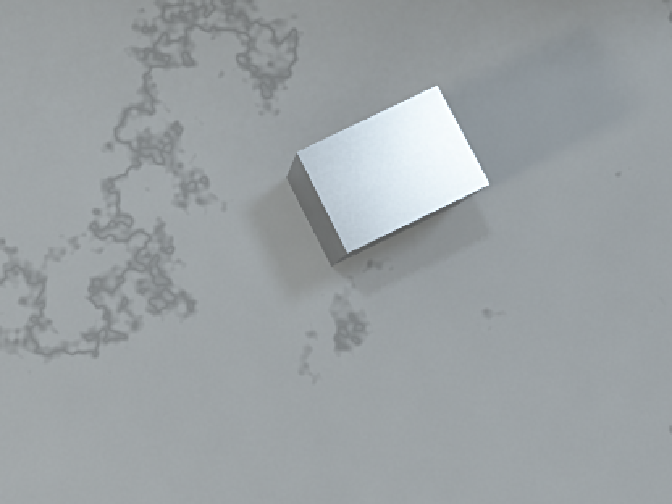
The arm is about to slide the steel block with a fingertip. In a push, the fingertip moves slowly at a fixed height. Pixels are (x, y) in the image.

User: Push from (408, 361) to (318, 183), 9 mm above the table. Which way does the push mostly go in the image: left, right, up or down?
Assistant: up

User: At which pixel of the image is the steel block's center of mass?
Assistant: (381, 180)

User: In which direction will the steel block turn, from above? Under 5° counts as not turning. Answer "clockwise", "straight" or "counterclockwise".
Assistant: clockwise
